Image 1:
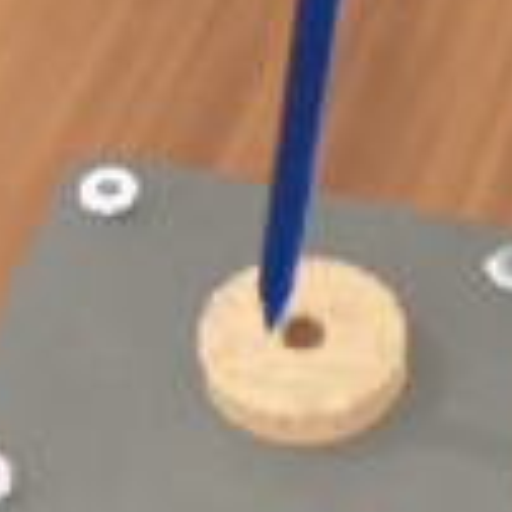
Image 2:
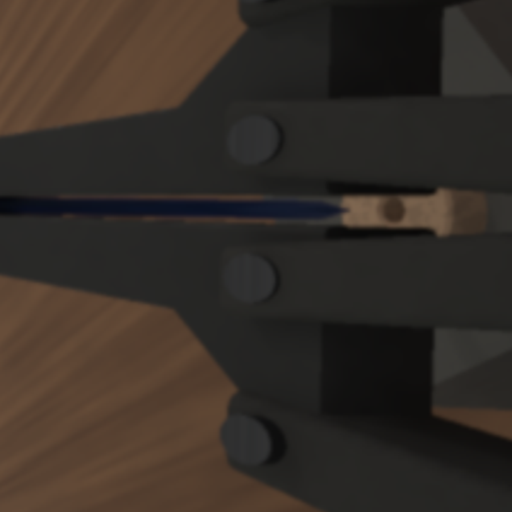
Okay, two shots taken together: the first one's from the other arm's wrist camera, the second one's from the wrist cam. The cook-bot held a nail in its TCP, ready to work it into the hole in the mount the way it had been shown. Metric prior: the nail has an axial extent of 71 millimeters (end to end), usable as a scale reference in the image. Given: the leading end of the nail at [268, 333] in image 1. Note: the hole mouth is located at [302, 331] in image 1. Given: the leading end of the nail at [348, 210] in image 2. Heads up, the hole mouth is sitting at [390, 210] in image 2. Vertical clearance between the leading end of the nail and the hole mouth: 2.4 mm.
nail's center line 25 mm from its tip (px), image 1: [310, 43]
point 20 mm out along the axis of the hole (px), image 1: [285, 142]
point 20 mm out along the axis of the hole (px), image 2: [217, 211]
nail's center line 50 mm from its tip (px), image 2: [9, 205]
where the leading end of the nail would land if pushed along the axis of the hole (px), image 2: [369, 210]
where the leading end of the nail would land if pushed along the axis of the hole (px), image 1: [271, 353]

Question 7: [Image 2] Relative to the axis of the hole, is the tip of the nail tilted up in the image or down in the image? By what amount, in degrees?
down, 1°

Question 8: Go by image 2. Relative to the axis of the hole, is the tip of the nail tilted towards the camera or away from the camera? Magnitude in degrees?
away, 16°

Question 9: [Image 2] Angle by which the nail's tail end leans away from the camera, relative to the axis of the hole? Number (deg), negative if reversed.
-16

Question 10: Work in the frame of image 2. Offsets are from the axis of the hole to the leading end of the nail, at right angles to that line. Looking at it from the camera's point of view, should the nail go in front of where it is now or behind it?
front

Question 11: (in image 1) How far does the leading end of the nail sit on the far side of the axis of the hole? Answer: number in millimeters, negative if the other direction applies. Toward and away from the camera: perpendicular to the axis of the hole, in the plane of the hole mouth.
-2.1

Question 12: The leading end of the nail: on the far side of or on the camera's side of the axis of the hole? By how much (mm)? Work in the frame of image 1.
camera's side, 2.1 mm

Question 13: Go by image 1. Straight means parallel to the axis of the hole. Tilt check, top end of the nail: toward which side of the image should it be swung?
Left

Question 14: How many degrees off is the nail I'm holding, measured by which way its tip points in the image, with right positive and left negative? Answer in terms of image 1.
-12°
